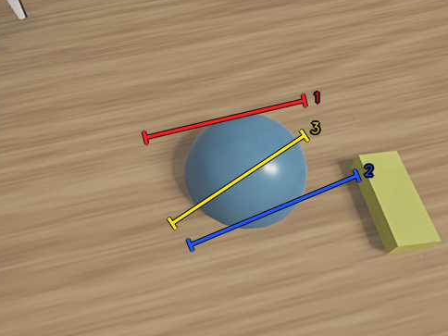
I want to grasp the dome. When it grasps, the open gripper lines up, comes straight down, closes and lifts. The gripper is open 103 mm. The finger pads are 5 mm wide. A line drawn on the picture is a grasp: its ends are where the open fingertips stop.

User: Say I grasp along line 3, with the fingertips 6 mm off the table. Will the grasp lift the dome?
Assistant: Yes
